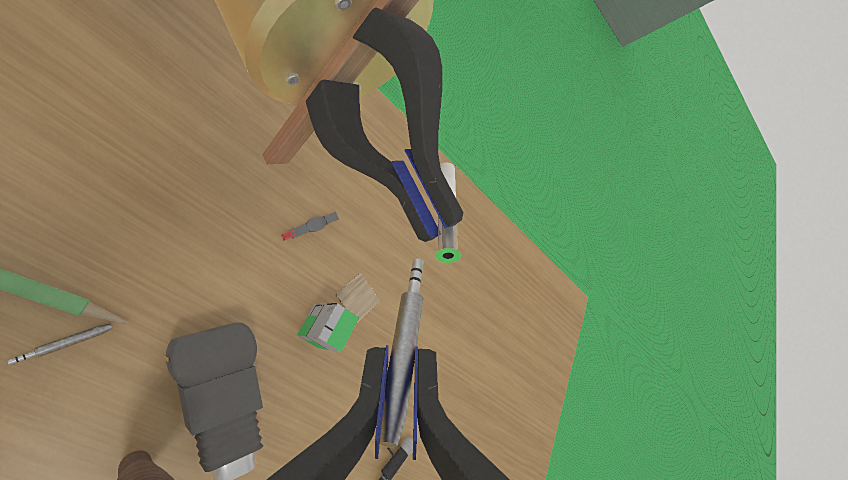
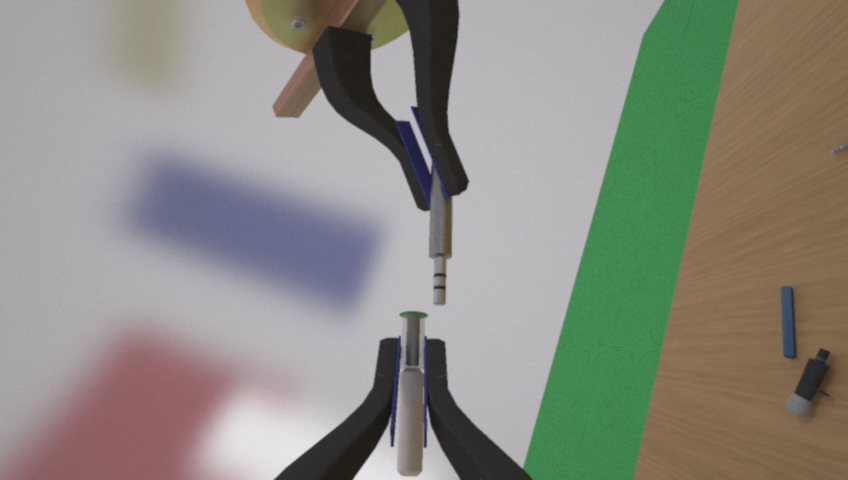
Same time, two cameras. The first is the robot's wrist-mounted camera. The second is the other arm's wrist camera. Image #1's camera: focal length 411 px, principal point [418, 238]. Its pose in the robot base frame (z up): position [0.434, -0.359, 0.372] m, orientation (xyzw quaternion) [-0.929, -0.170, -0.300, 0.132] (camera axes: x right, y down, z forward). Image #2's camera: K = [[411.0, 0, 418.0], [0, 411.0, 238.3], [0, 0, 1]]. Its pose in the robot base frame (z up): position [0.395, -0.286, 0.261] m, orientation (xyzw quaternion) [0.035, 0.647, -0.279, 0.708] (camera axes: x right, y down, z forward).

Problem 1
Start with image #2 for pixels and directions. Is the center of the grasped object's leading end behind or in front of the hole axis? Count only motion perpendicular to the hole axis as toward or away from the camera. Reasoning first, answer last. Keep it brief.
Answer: Image #2: tip at [439, 305], hole at [413, 315]
Image #1: tip at [418, 260], hole at [448, 255]
Let g be the gap along the axis, d the offset away from image #2's camera, and s the offset to the right in image #2
s ≈ 7.2 mm
In image #2 it looks 2.9 mm out along the axis: 0.96 g - 0.27 d + 0.01 s = 2.9
In image #1 it looks -9.6 mm across the axis (right is positive): 0.71 d - 0.71 s = -9.6
Solving: g = 1.2 mm, d = -6.3 mm
=> in front
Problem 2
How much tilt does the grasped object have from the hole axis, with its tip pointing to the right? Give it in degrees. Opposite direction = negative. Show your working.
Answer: Tip at [439, 305]
30 mm back along its center line: [441, 205]
If it were straight, that would be at [439, 210]
The difference has a component of 1.6 px to the right
At about 3.3 px/mm, that's 1.6 / 3.3 = 0.5 mm
Its rear end leans asin(0.5 / 30) = 1° that way, so its tip points to the left
=> -1
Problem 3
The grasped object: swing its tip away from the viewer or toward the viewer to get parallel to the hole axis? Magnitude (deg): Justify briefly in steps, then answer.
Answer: Tip at [439, 305]
30 mm back along its center line: [441, 205]
If it were straight, that would be at [439, 210]
The difference has a component of 6.2 px toward the viewer
At about 1.68 px/mm, that's 6.2 / 1.68 = 3.7 mm
Its rear end leans asin(3.7 / 30) = 7° that way, so its tip points away from the viewer
=> toward, 7°
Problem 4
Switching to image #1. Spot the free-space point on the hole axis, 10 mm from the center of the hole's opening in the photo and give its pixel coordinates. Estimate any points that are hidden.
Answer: [448, 283]
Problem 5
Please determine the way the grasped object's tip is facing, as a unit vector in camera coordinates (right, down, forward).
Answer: [0.13, -0.76, 0.64]
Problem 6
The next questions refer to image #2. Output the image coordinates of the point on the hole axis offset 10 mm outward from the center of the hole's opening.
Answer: [414, 282]
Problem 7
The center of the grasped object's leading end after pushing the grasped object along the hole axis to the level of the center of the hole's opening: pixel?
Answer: [439, 309]
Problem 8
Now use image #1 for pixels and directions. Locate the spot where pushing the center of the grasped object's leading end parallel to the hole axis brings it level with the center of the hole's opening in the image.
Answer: [418, 257]
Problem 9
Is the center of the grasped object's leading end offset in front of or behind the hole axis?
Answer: behind
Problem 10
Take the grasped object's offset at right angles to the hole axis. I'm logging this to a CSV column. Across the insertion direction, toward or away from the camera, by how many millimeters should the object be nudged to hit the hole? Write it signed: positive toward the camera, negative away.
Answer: 1.1
